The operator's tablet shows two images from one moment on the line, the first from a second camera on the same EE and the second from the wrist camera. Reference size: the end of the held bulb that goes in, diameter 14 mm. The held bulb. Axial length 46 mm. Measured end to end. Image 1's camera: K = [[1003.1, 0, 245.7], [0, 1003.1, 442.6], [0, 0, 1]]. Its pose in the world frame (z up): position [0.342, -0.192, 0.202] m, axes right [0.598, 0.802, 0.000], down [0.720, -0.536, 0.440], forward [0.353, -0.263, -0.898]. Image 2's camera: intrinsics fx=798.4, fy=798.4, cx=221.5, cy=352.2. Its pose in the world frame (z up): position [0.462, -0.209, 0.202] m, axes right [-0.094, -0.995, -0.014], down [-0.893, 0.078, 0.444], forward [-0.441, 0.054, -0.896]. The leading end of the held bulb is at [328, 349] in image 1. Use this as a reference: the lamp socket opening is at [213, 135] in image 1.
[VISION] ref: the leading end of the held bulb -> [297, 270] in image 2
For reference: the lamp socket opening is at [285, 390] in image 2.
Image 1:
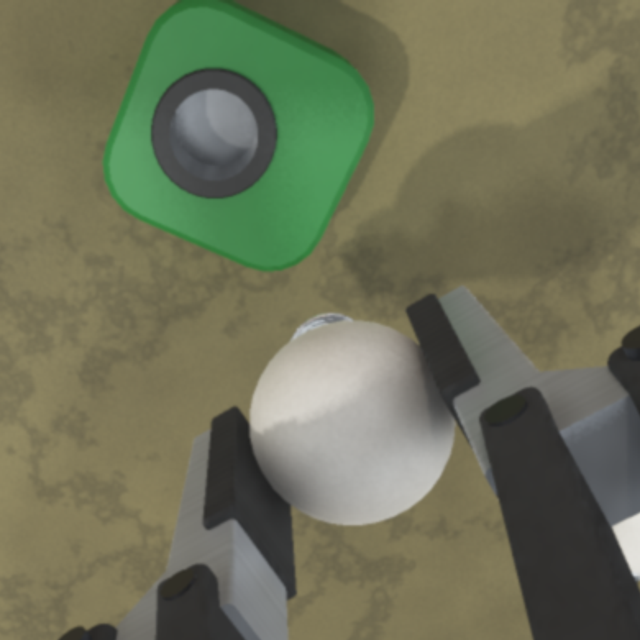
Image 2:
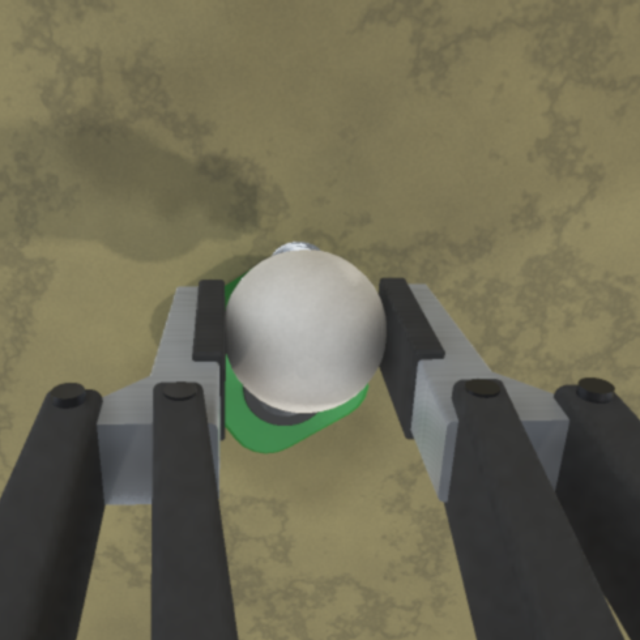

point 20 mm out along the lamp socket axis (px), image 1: [210, 157]
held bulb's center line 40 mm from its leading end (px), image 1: [359, 448]
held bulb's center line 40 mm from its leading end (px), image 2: [306, 352]
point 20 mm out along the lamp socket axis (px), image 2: [290, 432]
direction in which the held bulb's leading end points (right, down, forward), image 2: [0.05, -0.44, 0.89]
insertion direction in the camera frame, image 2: [0.01, -0.44, 0.90]
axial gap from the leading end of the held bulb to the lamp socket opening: 16.3 mm
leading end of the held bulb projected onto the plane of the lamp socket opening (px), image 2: [292, 246]
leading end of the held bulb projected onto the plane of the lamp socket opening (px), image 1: [322, 318]

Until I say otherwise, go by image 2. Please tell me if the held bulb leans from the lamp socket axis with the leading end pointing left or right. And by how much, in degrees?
right, 2 deg

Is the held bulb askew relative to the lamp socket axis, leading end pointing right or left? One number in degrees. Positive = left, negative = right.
-2

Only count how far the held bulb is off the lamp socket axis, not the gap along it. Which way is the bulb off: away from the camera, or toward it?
toward

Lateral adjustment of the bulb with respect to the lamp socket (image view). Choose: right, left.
Left

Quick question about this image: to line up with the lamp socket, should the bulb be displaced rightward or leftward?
It should be displaced leftward.
